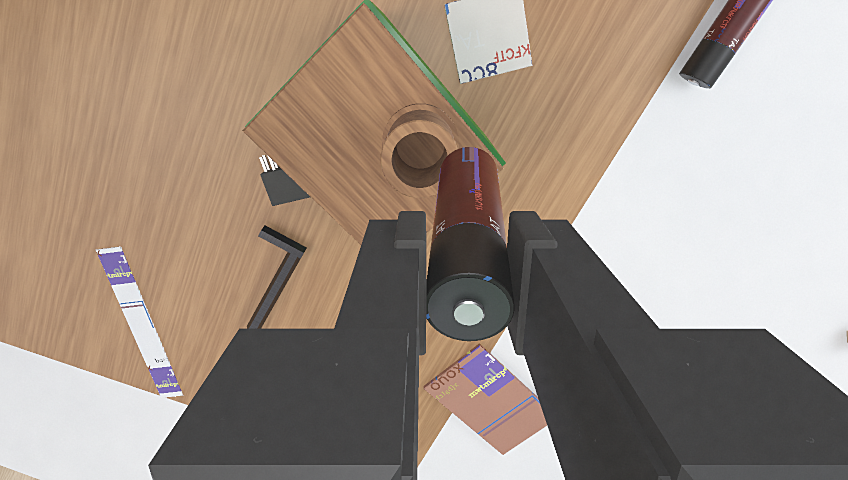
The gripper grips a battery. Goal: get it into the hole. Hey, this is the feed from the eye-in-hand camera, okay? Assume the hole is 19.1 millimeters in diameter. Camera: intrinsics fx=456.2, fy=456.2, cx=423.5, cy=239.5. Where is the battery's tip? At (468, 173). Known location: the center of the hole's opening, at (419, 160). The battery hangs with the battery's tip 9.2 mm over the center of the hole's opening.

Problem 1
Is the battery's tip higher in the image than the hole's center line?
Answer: no
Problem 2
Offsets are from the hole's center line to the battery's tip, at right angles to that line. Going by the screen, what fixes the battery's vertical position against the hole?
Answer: Bring it higher
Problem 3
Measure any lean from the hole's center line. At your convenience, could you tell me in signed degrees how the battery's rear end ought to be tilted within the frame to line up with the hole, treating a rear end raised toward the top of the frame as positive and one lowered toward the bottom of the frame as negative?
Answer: +11°
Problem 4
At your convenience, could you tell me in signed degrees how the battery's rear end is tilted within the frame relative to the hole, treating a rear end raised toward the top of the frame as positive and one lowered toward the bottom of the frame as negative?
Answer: -11°
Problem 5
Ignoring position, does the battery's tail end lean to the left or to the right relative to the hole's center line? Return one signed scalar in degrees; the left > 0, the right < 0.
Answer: 5
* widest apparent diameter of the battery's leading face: 57 px
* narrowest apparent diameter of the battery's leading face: 52 px
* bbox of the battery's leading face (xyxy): [440, 146, 497, 198]
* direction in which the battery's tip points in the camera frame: [0.08, -0.55, 0.83]
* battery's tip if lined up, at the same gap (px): (419, 167)
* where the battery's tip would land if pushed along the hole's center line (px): (466, 166)
